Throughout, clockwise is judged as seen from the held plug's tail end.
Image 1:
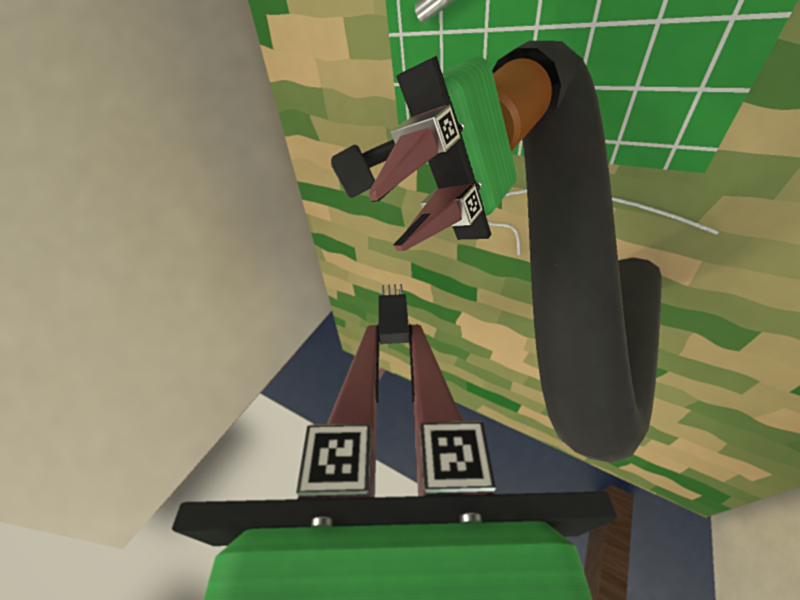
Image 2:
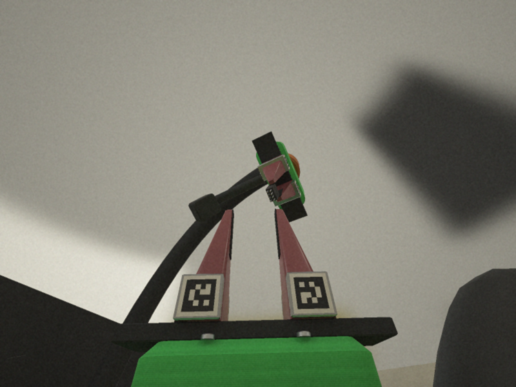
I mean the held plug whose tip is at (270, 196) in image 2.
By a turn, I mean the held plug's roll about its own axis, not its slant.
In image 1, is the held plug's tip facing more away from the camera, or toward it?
away
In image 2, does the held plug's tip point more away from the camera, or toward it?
toward
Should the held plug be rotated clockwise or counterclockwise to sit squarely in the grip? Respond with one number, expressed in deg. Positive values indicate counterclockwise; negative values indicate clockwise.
-1.9
